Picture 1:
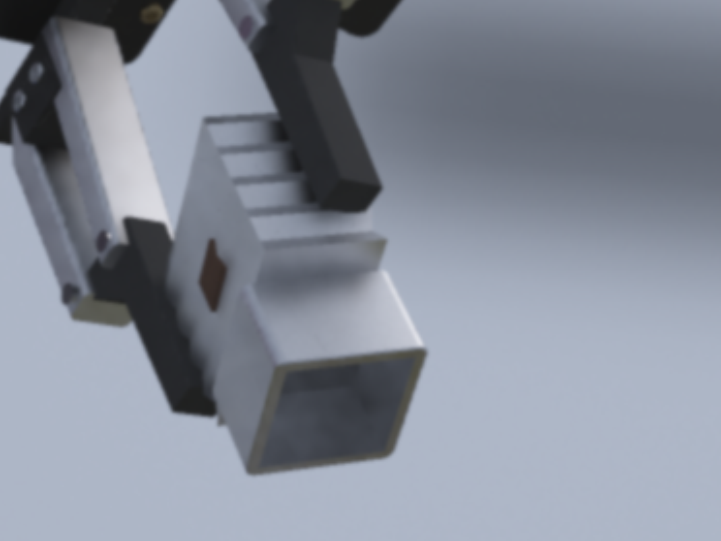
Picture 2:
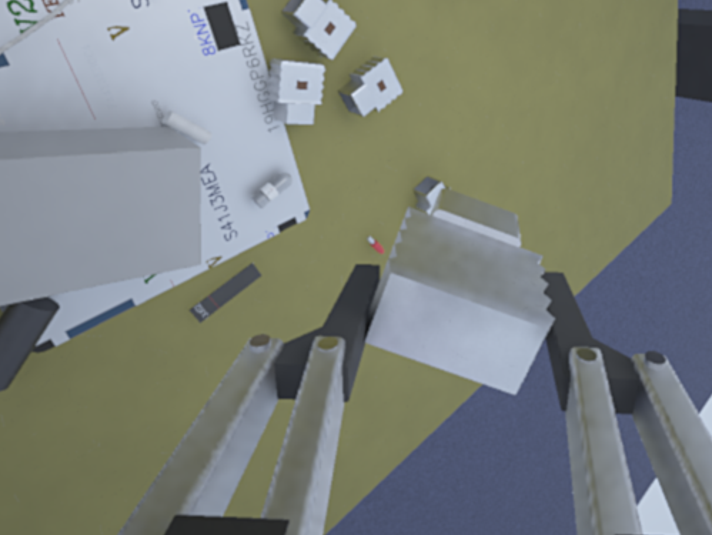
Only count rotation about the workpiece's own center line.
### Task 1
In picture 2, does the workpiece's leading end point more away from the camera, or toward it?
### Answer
away

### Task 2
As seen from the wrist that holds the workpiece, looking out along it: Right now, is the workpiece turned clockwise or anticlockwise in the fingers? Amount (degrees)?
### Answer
clockwise, 18.2°
